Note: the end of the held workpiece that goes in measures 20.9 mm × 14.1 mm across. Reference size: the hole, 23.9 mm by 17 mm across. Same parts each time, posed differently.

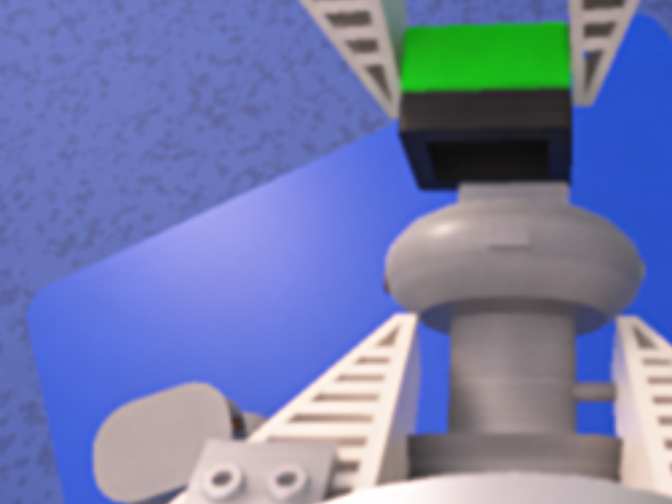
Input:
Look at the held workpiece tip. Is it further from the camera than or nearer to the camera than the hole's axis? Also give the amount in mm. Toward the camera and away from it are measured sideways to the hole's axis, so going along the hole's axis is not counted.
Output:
0 mm

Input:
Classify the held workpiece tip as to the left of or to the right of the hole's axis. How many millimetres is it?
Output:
right, 5 mm

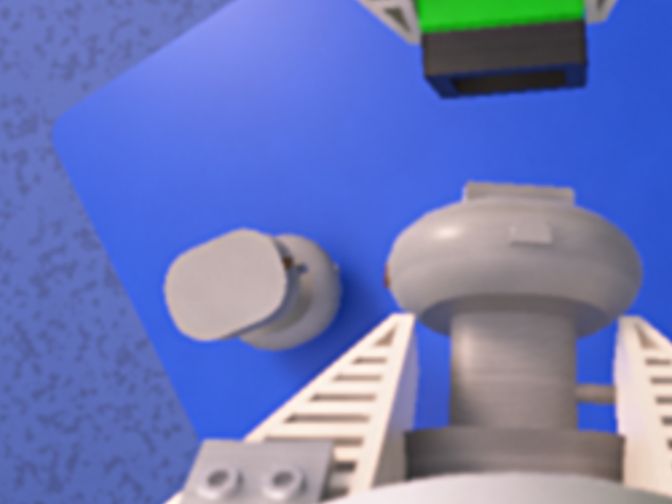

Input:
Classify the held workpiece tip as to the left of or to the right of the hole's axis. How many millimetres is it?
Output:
0 mm

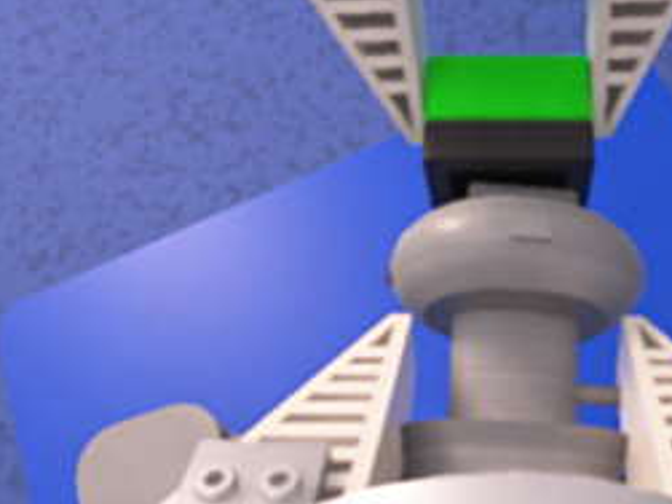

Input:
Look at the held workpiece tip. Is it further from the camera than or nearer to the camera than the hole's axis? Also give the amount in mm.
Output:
nearer, 1 mm

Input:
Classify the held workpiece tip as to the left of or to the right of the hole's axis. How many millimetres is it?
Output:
right, 2 mm
